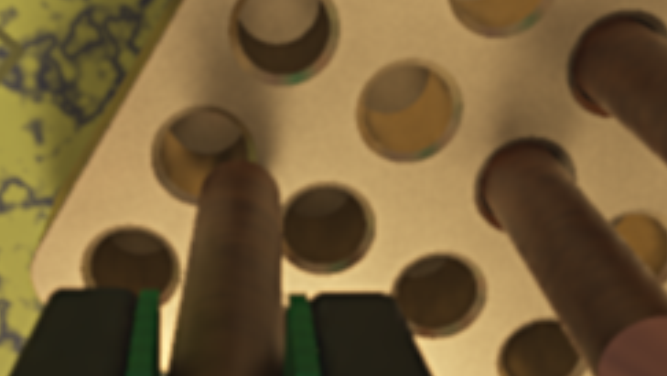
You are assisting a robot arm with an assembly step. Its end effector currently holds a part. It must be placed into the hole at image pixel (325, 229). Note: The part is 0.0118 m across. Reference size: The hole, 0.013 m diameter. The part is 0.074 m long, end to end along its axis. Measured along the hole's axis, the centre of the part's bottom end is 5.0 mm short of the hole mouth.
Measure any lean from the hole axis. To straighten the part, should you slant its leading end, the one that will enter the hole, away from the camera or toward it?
toward
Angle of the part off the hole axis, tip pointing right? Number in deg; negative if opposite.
2
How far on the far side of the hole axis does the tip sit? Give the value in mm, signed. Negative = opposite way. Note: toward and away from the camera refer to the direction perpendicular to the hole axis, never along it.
-9
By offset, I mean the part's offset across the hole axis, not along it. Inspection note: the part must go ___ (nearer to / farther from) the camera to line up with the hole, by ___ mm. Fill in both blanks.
Farther from, 9 mm
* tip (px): (240, 199)
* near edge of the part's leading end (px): (234, 160)
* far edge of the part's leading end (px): (245, 237)
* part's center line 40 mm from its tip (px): (230, 322)
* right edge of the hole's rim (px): (368, 223)
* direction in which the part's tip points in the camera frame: [0.01, -0.44, 0.90]
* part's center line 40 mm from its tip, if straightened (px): (245, 332)
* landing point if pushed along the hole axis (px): (239, 187)
